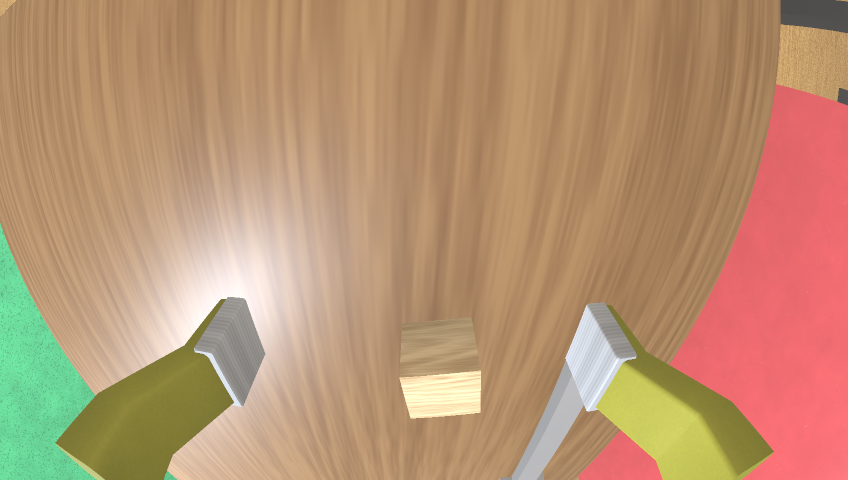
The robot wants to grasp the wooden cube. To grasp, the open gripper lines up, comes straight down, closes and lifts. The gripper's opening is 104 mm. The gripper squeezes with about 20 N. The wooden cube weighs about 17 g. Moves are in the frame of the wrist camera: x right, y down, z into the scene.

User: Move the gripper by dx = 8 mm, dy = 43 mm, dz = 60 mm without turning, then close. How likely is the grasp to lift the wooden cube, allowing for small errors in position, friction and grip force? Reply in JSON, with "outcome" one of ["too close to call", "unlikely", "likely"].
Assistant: {"outcome": "too close to call"}

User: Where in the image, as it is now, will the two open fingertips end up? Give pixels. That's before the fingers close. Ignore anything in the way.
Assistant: [333, 380] and [534, 380]

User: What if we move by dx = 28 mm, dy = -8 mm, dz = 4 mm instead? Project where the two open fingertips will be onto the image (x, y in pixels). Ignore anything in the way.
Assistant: [338, 307] and [636, 302]

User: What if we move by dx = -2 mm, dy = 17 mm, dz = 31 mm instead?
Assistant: [288, 347] and [535, 351]

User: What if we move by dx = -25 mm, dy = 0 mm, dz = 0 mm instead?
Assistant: [198, 321] and [502, 337]

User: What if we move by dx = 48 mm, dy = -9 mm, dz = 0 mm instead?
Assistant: [400, 306] and [680, 296]
